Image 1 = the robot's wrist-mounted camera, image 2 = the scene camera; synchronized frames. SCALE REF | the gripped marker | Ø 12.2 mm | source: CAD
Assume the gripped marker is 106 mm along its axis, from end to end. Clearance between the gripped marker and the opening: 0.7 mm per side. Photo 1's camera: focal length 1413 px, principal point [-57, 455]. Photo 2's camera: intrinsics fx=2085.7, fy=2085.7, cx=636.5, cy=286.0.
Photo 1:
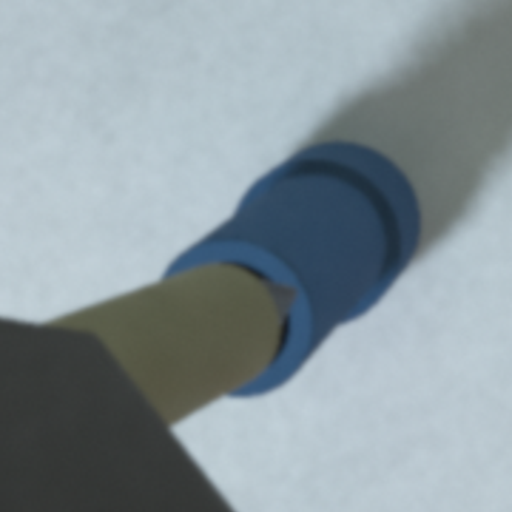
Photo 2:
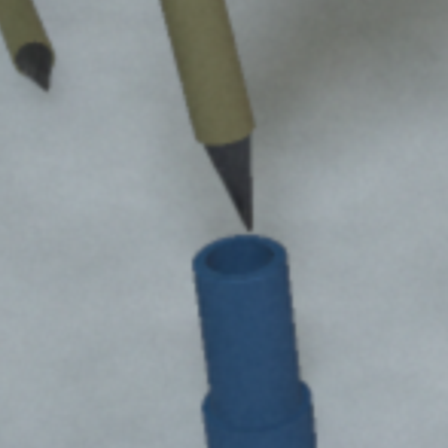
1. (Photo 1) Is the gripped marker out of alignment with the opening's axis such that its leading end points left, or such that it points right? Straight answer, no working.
Right
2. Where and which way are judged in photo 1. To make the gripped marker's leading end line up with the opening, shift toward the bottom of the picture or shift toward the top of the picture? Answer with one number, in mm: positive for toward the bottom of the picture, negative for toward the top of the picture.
4.8
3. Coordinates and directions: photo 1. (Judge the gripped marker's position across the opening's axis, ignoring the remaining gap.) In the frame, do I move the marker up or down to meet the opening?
down
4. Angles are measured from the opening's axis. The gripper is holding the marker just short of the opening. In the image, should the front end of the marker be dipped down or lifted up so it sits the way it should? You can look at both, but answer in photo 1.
up
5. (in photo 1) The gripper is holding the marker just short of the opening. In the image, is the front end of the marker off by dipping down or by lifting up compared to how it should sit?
down
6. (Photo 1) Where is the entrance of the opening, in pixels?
[231, 320]
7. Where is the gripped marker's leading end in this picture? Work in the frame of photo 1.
[292, 292]
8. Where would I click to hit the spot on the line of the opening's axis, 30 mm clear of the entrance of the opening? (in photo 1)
[134, 408]
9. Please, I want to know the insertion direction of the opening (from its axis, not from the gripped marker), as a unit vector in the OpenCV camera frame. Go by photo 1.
[0.47, -0.36, 0.81]
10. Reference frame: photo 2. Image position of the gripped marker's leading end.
[249, 229]
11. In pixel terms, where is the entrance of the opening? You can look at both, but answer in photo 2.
[239, 257]
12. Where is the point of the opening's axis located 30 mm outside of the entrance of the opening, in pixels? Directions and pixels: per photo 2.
[223, 124]
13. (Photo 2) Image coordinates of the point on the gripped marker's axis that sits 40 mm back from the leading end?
[204, 50]
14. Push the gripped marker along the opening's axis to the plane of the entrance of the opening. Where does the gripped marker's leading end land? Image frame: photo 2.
[250, 236]
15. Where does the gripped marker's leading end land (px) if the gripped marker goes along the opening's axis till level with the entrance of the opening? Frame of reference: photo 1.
[295, 288]
